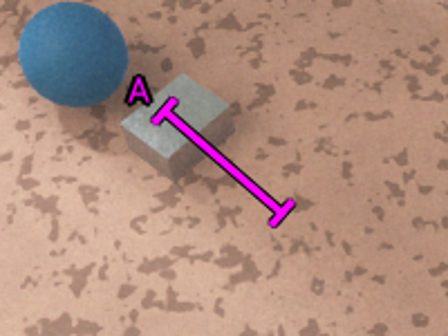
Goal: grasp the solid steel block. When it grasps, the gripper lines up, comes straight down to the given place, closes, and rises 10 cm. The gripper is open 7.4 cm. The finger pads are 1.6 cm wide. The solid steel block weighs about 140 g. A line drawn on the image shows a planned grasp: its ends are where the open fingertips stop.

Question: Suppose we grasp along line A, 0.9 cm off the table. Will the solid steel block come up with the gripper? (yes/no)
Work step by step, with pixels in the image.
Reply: Open fingertips: (164, 111) and (281, 213)
Way in: a finger hits the solid steel block at (173, 88).
Answer: no
